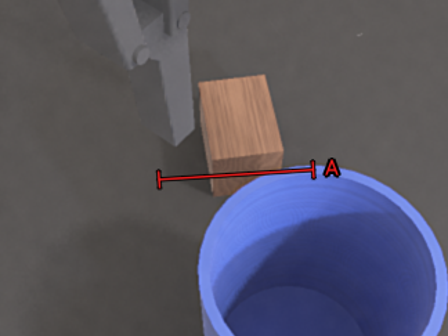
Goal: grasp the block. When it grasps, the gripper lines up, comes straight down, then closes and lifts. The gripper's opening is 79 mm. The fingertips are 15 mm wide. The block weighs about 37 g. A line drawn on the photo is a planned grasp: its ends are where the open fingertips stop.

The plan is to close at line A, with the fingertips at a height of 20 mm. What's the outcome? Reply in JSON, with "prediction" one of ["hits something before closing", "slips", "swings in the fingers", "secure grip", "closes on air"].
{"prediction": "secure grip"}
